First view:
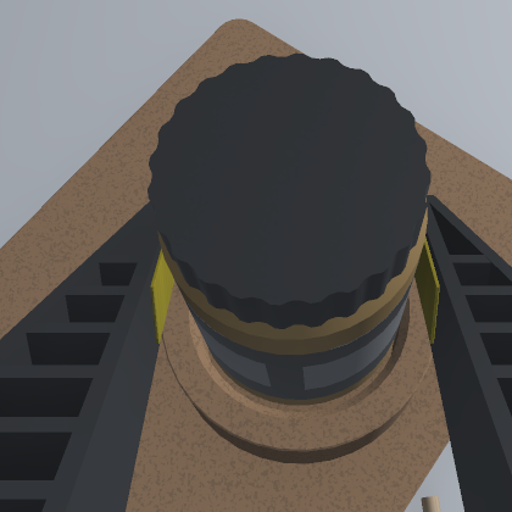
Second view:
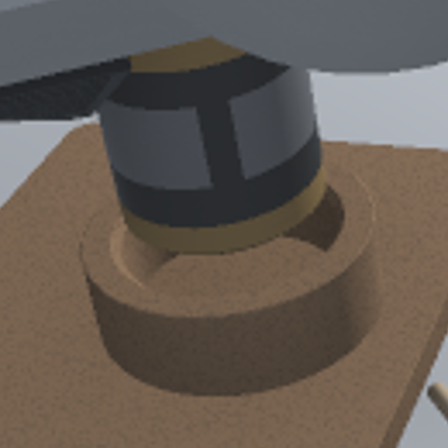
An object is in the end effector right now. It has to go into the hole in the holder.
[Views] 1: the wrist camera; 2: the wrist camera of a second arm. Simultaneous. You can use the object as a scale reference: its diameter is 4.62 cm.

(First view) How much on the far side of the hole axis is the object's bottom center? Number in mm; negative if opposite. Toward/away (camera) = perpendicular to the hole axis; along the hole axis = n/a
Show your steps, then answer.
The first view: bottom at (299, 306), hole at (299, 305)
The second view: bottom at (225, 200), hole at (226, 225)
Let g be the gap along the axis, d the offset away from the first view's camera, and s the offset to the right in the first view
s ≈ 0.2 mm
In the first view it looks -0.2 mm out along the axis: 0.3 g + 0.95 d = -0.2
In the second view it looks 5.7 mm out along the axis: 0.84 g + 0.54 d + 0.1 s = 5.7
Solving: g = 8.7 mm, d = -2.9 mm
Final answer: -2.9

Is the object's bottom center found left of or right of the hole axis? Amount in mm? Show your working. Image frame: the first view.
Bottom at (299, 306), hole at (299, 305)
Gap along the axis ≈ 8.6 mm
Pushed straight in, it lands at (300, 317)
Its miss has a component of 0.8 px right
Scale that way ≈ 4.09 px/mm
Offset = 0.8 / 4.09 = 0.2 mm
Final answer: 0.2 mm right

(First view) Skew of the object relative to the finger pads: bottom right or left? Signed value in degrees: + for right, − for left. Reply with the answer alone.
2

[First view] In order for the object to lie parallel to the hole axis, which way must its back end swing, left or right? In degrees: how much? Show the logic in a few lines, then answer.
Bottom at (299, 306)
50 mm back along its center line: (292, 218)
If it were straight, that would be at (297, 218)
The difference has a component of 4.4 px left
At about 5.67 px/mm, that's 4.4 / 5.67 = 0.8 mm
Its back end leans asin(0.8 / 50) = 1° that way, so its bottom points right
Final answer: 1° right
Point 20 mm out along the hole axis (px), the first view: (298, 277)
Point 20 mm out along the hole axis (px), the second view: (212, 151)
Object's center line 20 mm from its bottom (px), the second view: (209, 123)
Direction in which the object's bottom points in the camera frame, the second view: [0.15, 0.87, 0.46]
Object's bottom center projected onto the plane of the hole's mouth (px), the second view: (230, 232)

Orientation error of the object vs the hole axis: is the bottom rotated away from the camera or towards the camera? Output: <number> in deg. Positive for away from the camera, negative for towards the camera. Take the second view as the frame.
0
